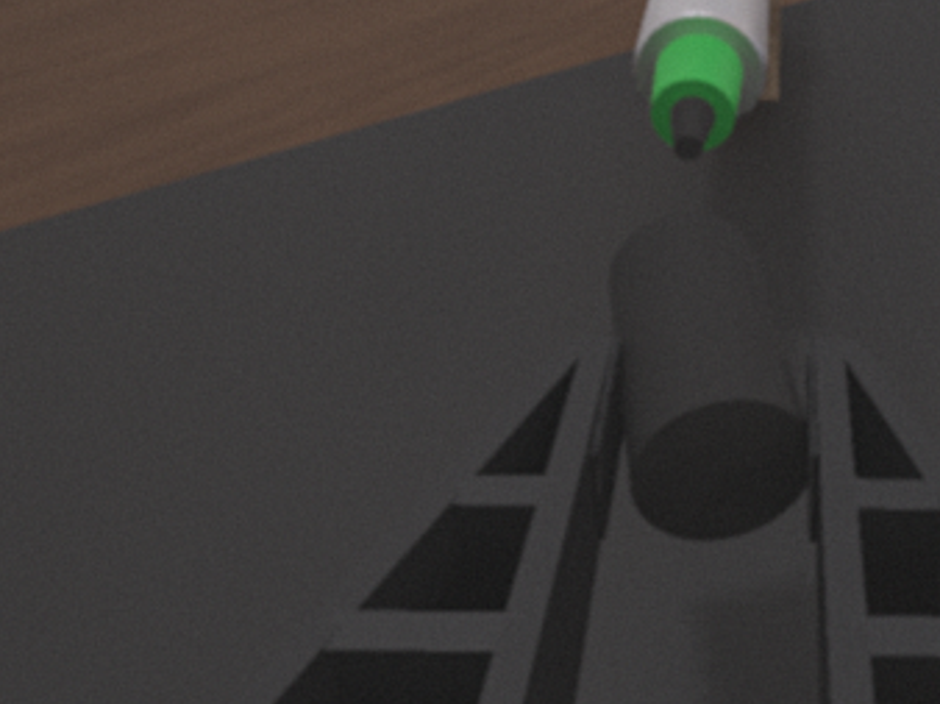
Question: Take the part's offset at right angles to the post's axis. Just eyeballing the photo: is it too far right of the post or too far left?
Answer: It's too far right.

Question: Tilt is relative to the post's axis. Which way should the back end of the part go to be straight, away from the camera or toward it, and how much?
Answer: Away from the camera, 4 degrees.

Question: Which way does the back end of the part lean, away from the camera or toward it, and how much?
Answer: Toward the camera, 4 degrees.

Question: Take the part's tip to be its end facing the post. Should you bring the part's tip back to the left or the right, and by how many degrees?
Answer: The right, 12°
